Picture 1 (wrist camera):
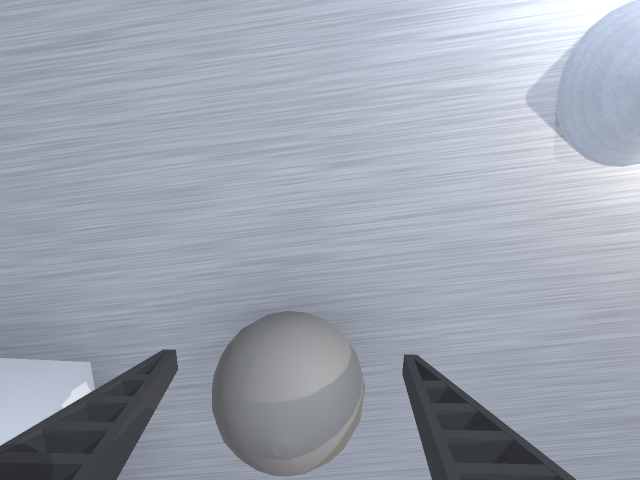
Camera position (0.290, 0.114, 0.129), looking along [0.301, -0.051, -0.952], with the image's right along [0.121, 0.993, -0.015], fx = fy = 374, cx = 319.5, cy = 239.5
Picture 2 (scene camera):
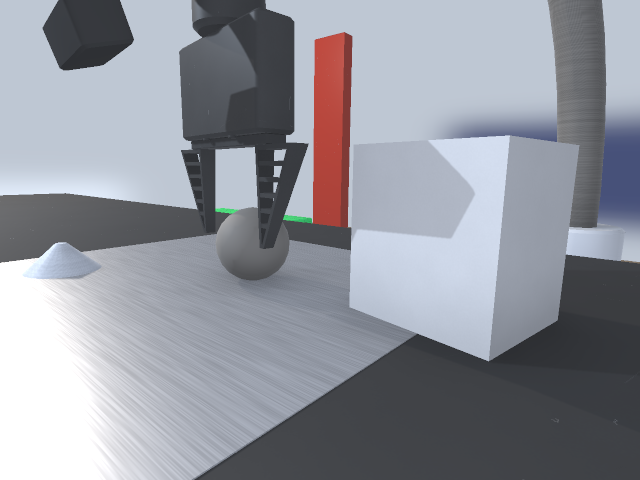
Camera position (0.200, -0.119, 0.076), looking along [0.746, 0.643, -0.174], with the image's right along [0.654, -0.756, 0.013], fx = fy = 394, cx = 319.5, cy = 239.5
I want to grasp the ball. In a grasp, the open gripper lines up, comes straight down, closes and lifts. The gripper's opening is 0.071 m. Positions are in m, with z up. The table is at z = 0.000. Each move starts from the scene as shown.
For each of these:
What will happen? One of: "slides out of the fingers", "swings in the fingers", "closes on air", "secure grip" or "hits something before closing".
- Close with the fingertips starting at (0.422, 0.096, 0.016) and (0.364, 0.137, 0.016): closes on air
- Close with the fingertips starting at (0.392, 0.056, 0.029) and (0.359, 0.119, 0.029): secure grip
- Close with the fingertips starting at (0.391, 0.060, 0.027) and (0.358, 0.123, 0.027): secure grip
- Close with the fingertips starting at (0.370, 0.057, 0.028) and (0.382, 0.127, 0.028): secure grip
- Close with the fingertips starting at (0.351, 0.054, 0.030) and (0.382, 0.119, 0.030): secure grip
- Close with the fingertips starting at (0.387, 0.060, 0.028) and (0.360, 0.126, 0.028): secure grip
